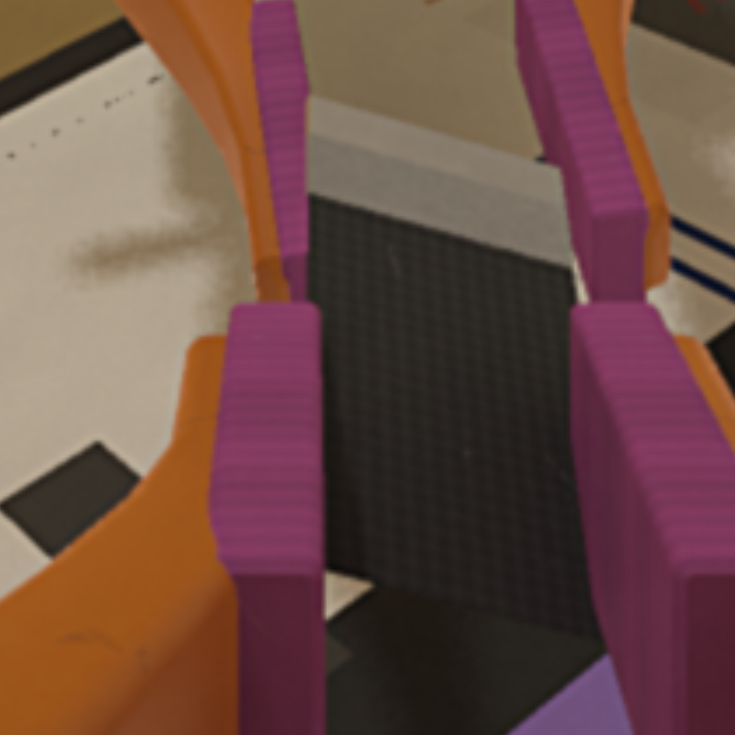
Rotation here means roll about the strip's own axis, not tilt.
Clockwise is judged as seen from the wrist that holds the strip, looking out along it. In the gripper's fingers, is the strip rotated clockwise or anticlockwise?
clockwise

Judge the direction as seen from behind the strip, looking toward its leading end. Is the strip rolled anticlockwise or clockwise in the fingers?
clockwise

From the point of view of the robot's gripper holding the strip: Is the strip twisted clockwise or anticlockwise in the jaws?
clockwise

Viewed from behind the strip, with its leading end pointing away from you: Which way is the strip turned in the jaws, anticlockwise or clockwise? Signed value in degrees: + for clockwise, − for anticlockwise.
+20
